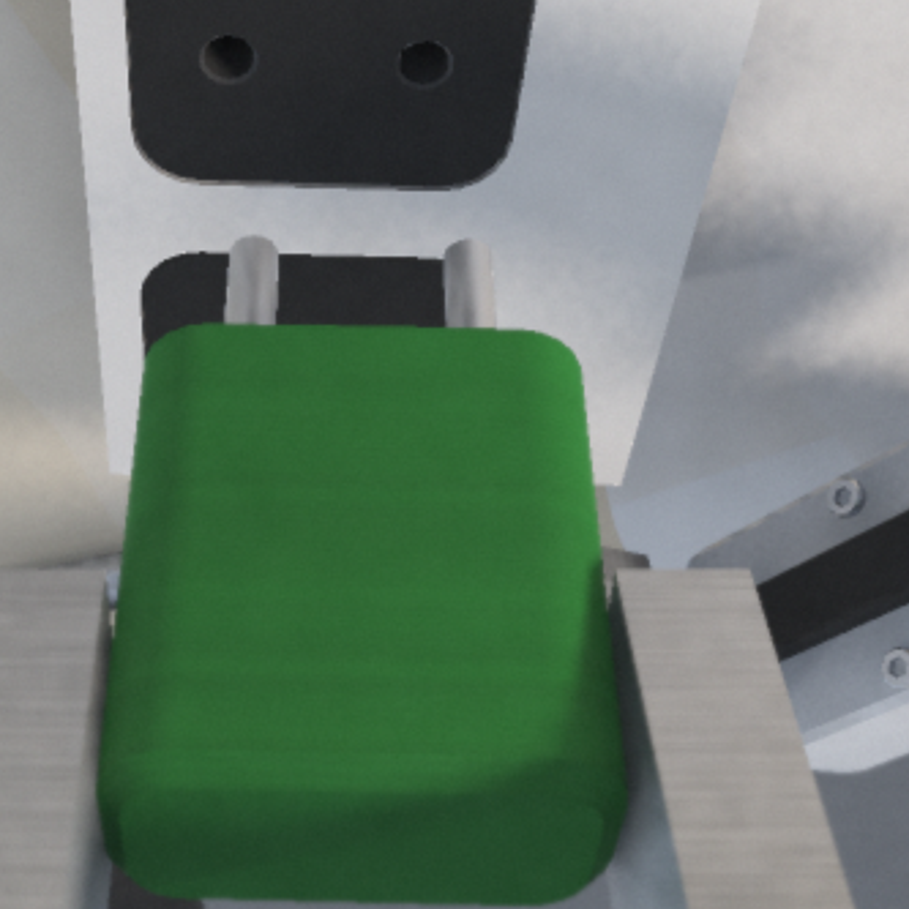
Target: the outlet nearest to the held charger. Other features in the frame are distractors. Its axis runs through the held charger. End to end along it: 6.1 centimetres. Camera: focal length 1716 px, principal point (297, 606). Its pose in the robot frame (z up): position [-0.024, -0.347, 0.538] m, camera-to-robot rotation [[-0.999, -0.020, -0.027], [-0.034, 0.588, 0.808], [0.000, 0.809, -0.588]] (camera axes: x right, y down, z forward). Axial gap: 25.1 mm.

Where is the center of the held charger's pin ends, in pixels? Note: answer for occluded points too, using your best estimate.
(360, 252)
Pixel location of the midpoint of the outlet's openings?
(326, 62)
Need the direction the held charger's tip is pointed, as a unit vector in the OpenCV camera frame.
[0.02, -0.79, 0.61]
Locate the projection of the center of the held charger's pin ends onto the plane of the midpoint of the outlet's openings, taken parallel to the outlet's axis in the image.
(355, 76)
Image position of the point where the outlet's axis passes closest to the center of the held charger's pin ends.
(329, 239)
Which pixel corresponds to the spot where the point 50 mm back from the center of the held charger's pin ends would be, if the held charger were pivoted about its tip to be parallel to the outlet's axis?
(376, 729)
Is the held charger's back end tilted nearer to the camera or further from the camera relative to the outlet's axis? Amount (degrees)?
nearer, 1.9°
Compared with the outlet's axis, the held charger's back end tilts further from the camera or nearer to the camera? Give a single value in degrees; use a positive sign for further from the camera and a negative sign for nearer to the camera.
-1.9
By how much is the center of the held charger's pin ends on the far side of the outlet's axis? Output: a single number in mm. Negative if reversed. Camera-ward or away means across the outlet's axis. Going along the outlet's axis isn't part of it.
2
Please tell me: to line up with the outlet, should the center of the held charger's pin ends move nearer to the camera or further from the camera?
nearer
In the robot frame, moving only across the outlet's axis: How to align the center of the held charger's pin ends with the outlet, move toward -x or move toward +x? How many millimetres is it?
+x, 3 mm
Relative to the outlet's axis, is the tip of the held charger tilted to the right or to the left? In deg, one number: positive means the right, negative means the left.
1.3
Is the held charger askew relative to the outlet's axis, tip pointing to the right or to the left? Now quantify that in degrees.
right, 1.3°
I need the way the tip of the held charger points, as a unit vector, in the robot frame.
[-0.03, 0.03, -1.00]
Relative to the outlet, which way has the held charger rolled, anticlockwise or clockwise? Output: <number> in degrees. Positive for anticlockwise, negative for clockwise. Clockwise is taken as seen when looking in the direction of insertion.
2.0
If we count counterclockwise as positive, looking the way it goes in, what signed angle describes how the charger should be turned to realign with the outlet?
-2.0°
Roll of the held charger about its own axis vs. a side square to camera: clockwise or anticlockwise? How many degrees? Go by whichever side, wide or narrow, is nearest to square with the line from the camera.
clockwise, 1.6°
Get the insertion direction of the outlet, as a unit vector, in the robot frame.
[0.00, 0.00, -1.00]
